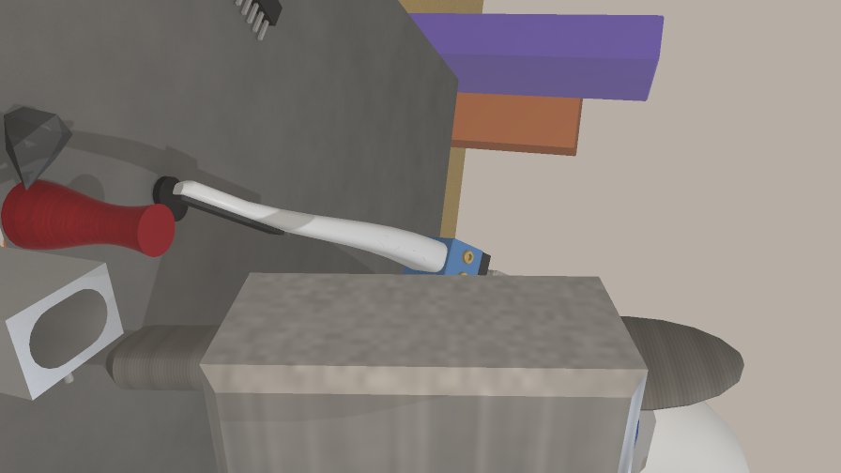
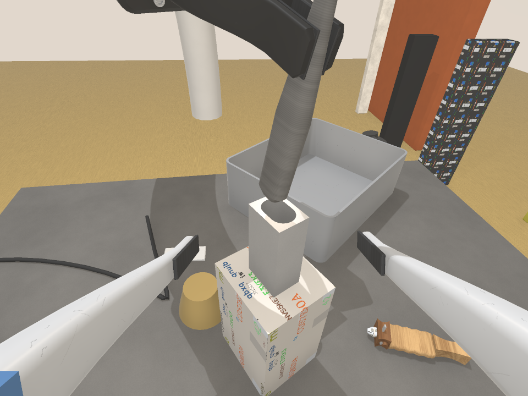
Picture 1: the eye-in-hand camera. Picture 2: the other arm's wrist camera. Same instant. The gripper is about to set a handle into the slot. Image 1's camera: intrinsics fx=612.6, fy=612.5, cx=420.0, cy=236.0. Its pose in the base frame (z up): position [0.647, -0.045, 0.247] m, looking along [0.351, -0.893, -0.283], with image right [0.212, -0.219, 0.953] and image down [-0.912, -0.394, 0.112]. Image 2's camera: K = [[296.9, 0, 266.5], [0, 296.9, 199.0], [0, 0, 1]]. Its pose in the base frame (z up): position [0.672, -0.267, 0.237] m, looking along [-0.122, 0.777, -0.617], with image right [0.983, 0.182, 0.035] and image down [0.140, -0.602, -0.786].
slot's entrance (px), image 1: (71, 327)
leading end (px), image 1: (120, 356)
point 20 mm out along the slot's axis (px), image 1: (148, 342)
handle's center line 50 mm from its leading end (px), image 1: (346, 357)
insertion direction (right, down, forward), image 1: [-0.95, -0.11, 0.28]
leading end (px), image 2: (271, 195)
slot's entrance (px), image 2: (278, 210)
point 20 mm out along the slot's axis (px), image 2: (280, 177)
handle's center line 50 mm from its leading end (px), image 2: (299, 92)
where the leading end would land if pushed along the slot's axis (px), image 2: (270, 214)
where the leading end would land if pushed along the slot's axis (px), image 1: (77, 347)
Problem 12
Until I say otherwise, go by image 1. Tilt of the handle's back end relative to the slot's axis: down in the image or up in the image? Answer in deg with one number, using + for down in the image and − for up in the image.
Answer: -10
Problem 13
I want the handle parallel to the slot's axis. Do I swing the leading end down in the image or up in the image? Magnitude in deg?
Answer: up, 10 deg
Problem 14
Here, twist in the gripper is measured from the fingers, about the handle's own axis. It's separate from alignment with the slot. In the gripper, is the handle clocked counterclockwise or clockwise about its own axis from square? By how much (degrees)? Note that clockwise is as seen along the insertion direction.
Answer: clockwise, 1 deg
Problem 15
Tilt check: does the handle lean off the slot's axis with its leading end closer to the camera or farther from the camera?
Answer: closer
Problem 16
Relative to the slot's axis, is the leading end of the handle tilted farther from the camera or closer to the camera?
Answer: closer
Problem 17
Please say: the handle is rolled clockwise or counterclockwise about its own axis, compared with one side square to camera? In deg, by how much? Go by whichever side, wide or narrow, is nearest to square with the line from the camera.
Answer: counterclockwise, 35 deg
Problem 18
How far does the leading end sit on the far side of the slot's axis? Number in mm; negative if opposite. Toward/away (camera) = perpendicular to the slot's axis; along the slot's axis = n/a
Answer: 3.5
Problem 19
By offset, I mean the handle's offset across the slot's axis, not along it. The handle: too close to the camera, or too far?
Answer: Too far
